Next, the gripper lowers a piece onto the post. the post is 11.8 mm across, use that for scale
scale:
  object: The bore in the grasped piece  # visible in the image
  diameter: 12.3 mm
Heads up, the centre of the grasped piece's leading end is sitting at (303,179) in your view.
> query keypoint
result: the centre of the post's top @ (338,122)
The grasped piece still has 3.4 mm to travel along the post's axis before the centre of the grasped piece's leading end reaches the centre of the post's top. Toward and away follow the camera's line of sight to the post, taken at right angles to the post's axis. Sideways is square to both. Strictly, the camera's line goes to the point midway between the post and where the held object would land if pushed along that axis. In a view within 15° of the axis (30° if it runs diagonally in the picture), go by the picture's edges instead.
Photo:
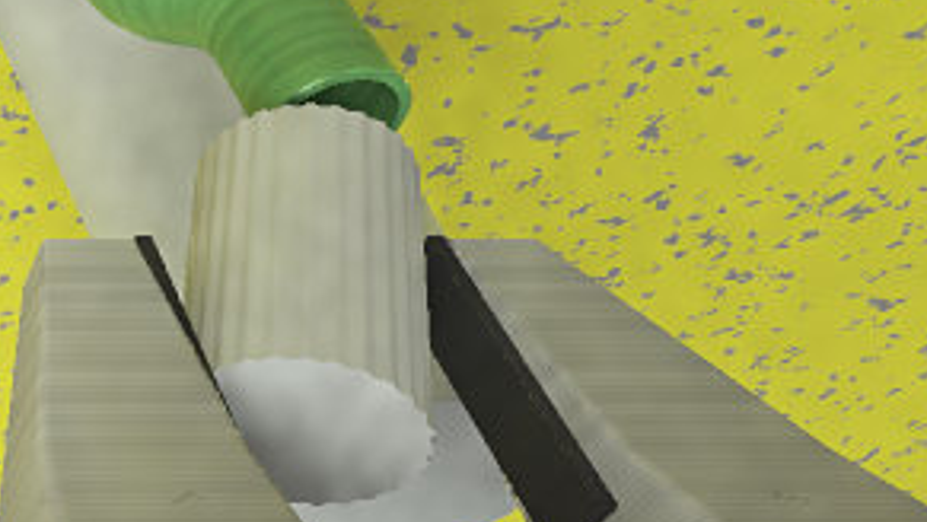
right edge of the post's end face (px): (410,88)
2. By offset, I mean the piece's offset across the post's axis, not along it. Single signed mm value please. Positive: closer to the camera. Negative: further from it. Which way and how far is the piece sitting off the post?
-0.9
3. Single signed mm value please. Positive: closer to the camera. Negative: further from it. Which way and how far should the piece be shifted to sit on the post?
0.9
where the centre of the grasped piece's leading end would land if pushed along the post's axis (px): (288,153)
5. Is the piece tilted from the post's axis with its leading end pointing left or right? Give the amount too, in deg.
right, 17.4°
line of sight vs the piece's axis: 40.8°
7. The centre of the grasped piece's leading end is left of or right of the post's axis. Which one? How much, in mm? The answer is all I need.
left, 4.5 mm
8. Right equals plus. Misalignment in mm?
-4.5 mm
